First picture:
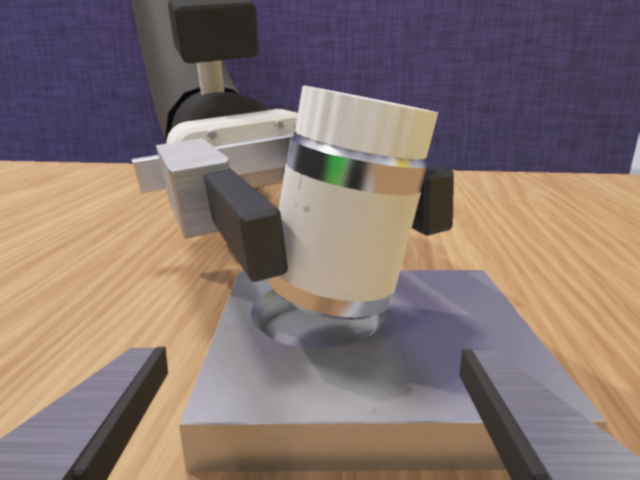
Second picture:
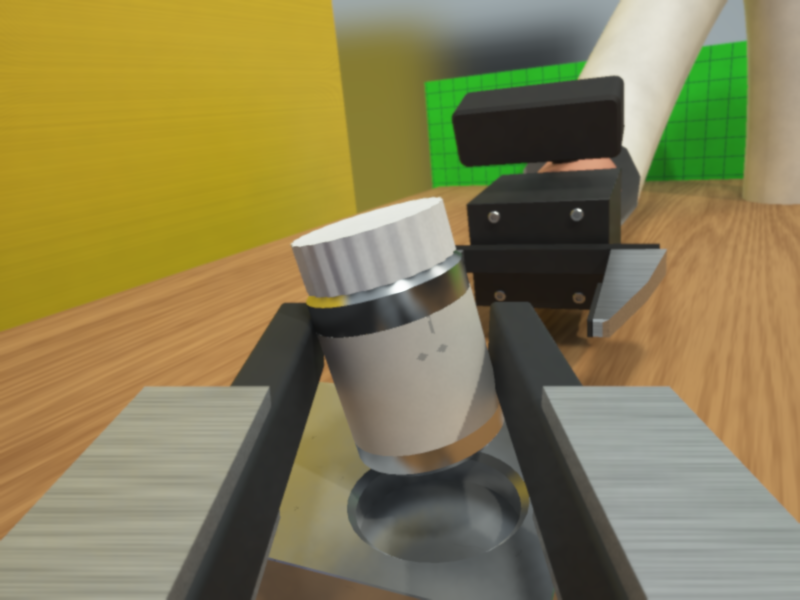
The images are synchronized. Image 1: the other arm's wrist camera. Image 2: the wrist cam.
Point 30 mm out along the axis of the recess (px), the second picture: (427, 387)
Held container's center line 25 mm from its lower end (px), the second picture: (405, 348)
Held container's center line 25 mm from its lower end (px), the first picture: (345, 215)
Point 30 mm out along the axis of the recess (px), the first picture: (317, 225)
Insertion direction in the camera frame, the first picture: [0.01, 0.93, 0.36]
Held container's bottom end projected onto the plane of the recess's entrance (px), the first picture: (328, 323)
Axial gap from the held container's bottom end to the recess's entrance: 11.5 mm

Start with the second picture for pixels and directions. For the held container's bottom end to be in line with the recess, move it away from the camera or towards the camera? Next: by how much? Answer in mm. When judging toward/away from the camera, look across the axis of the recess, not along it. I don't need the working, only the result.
9.5 mm towards

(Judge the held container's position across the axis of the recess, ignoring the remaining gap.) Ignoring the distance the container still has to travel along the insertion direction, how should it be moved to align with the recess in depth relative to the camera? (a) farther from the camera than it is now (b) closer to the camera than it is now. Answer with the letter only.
b

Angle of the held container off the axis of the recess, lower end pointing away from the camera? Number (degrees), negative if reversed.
-2

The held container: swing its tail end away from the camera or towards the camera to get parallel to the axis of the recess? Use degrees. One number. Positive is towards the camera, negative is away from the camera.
2
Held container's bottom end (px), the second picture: (432, 435)
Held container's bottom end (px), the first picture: (328, 291)
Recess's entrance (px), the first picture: (318, 309)
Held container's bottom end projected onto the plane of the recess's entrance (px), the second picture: (435, 473)

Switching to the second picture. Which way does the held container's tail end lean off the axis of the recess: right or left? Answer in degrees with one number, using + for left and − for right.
11

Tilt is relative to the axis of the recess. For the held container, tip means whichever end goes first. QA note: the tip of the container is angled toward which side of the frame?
Right
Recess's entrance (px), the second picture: (436, 496)

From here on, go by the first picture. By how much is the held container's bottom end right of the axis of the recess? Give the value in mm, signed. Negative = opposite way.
3.5

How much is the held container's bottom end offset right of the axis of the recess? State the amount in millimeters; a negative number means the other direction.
3.5

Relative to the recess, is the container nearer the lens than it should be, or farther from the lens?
Nearer

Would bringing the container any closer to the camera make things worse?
Yes

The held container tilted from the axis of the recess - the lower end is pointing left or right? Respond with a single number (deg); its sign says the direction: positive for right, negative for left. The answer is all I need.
-11

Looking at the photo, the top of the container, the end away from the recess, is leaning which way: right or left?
right
